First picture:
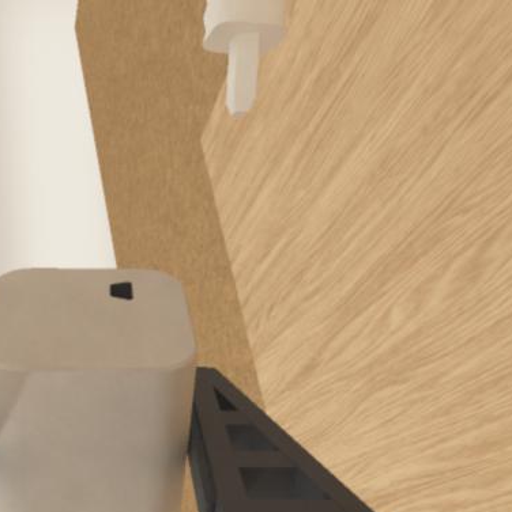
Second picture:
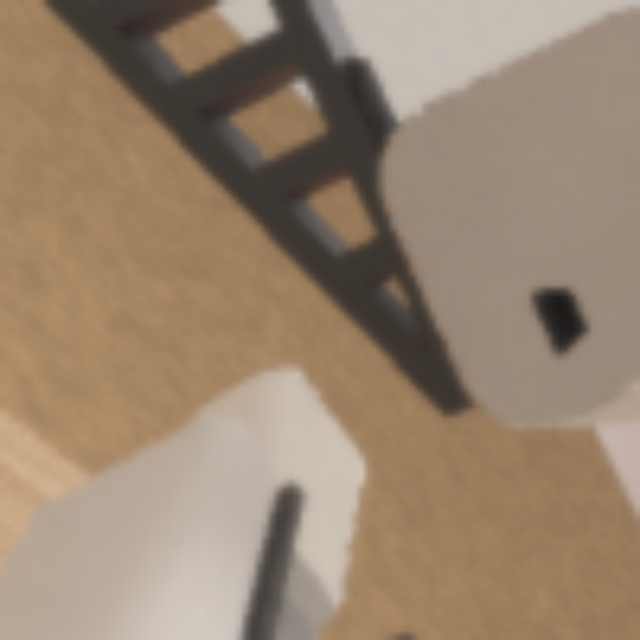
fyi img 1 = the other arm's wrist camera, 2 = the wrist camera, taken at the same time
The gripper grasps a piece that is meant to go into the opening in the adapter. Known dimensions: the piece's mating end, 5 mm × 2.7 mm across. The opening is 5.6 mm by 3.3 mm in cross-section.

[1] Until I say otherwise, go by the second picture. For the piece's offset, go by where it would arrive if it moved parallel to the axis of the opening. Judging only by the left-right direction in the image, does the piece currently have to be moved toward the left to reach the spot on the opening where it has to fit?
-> No

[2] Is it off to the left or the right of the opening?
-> left

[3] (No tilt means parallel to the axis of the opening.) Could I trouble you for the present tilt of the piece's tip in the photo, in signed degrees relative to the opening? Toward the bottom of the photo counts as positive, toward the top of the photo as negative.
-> -28°

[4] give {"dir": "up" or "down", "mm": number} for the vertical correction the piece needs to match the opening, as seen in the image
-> {"dir": "up", "mm": 5.2}

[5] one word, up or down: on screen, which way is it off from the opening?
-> down

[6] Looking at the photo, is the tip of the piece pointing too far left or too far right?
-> It's pointing too far left.

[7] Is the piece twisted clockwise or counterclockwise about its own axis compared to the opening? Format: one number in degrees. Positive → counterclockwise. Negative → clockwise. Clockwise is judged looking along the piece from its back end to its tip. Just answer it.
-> +6
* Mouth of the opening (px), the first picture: [121, 290]
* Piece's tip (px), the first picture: [239, 114]
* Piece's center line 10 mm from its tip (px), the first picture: [243, 33]
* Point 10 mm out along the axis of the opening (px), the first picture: [123, 225]
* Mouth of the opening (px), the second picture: [561, 317]
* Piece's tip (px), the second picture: [294, 383]
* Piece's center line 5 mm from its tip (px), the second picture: [284, 419]
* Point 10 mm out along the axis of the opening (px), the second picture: [531, 312]
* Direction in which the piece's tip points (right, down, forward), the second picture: [0.01, -0.37, 0.93]
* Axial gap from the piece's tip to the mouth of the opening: 25.3 mm
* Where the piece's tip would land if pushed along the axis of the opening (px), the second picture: [400, 385]
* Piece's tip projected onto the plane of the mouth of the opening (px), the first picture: [218, 293]

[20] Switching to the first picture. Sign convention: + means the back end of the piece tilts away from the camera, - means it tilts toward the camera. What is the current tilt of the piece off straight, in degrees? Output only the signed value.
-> +30

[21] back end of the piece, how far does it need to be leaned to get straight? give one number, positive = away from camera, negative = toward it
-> -30°
